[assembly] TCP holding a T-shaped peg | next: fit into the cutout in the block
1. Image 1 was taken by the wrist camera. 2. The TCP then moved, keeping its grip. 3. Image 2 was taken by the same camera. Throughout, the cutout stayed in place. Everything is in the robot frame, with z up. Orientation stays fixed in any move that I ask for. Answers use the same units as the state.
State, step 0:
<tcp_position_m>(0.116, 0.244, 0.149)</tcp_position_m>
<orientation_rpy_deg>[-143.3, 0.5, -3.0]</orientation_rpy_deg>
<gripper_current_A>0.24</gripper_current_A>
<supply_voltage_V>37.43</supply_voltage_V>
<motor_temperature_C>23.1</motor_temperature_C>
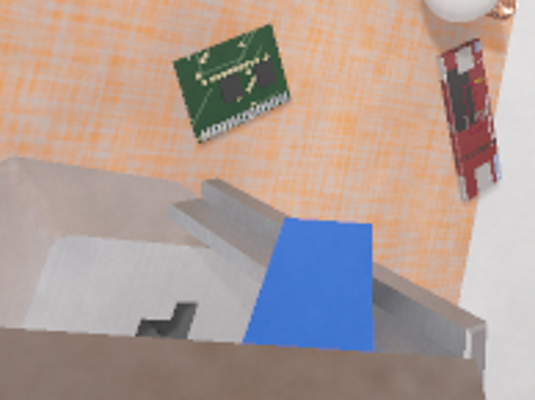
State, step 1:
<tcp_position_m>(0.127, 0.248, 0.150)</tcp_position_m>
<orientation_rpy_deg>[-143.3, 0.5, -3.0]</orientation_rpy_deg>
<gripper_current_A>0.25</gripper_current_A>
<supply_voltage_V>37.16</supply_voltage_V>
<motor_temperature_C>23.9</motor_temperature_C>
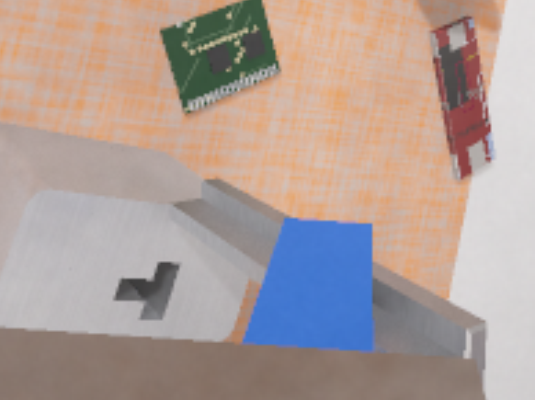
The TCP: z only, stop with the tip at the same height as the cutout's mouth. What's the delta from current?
(0.000, 0.000, -0.005)
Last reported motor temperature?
23.9 C
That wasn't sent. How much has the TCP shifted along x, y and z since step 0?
(0.011, 0.004, 0.001)
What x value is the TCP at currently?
0.127 m
